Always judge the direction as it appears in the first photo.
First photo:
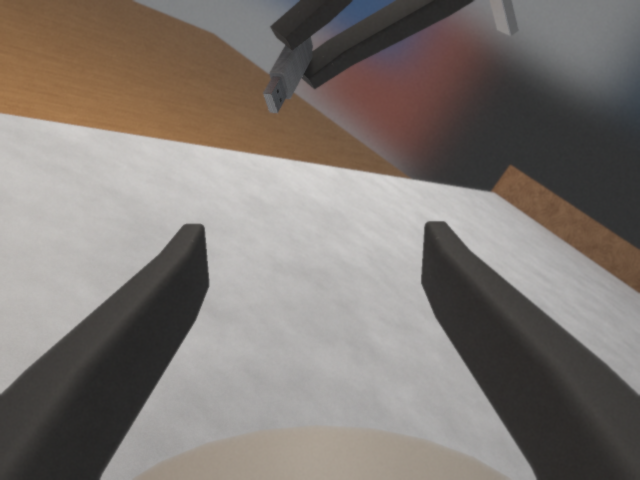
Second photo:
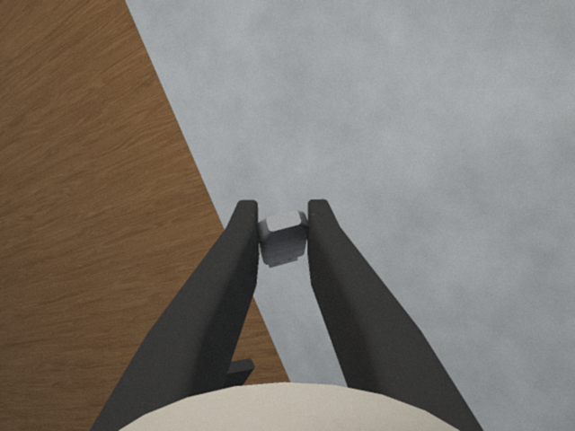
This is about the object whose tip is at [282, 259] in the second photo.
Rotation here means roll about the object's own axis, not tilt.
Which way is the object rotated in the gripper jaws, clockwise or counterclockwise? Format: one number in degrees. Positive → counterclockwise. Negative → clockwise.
-15
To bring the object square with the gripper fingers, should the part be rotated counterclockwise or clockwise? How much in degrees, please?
15° counterclockwise
